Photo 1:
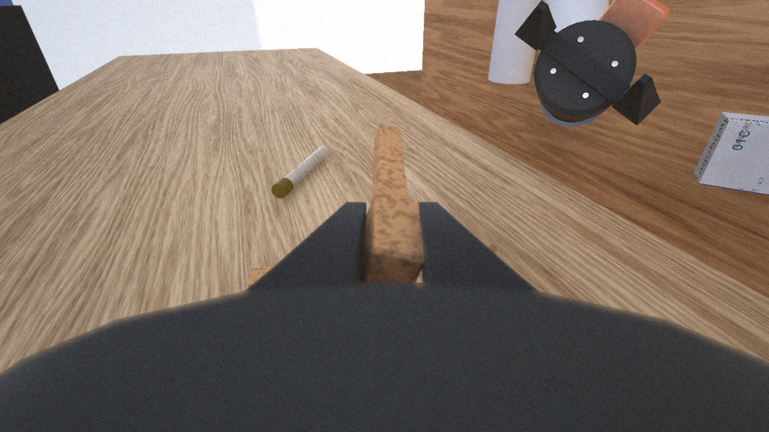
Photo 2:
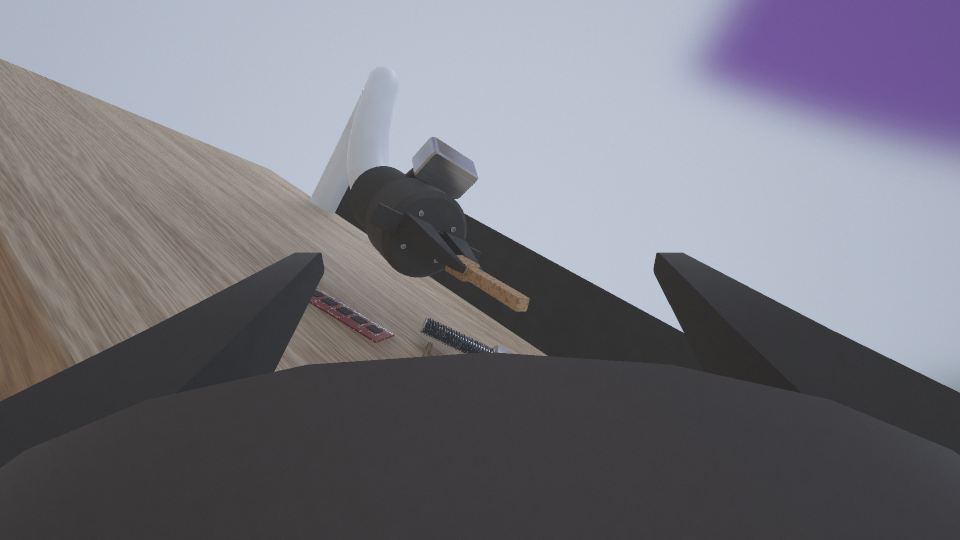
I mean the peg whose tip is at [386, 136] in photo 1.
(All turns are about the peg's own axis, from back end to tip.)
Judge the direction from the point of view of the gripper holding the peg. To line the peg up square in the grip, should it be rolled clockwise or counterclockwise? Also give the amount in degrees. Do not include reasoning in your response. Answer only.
17.9° counterclockwise

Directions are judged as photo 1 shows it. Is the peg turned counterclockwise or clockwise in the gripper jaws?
Clockwise
